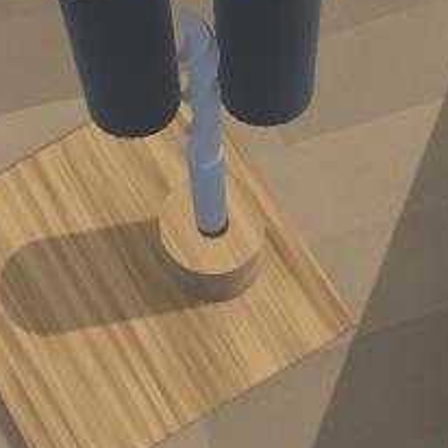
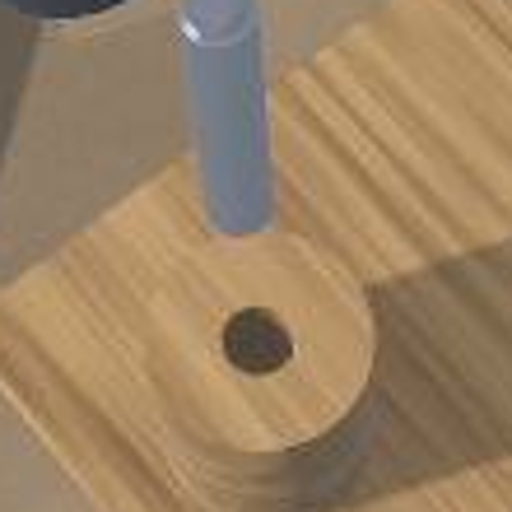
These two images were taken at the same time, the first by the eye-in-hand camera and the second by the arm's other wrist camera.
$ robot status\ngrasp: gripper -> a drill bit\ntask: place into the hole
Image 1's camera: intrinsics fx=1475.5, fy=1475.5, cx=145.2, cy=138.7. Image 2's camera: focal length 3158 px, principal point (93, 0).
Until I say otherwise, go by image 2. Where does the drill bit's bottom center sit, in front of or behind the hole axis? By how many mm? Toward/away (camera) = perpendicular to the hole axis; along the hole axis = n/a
3 mm behind
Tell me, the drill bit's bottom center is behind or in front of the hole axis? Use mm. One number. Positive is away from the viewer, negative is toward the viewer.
3
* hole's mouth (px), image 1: (212, 222)
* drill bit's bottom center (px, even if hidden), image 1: (210, 217)
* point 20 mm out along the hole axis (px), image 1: (208, 183)
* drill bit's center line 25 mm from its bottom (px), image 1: (205, 161)
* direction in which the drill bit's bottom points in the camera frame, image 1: [0.07, 0.31, 0.95]
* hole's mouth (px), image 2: (258, 339)
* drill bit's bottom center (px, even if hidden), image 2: (239, 206)
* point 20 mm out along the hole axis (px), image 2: (247, 233)
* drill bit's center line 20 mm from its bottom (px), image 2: (225, 79)
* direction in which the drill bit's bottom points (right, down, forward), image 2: [0.08, 0.42, 0.90]
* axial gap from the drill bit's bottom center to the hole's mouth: 16 mm
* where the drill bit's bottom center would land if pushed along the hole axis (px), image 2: (248, 290)
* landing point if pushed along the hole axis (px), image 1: (213, 245)
